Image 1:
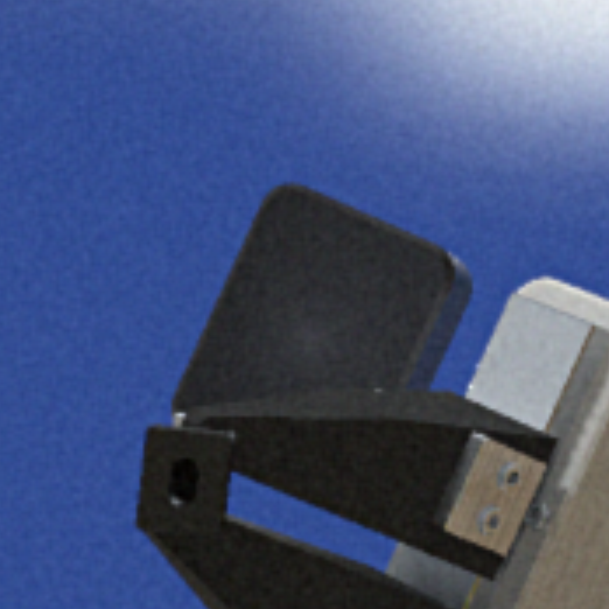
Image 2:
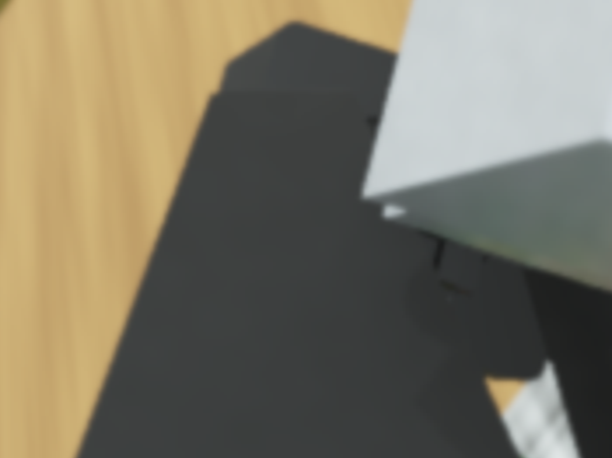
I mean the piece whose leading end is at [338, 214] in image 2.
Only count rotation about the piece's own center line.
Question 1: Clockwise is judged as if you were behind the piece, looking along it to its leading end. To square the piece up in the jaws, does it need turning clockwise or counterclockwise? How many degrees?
18.0° counterclockwise

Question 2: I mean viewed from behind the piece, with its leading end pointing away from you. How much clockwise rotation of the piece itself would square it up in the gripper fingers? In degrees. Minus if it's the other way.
-18.0

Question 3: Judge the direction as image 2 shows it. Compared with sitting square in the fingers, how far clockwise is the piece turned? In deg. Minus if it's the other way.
18.0
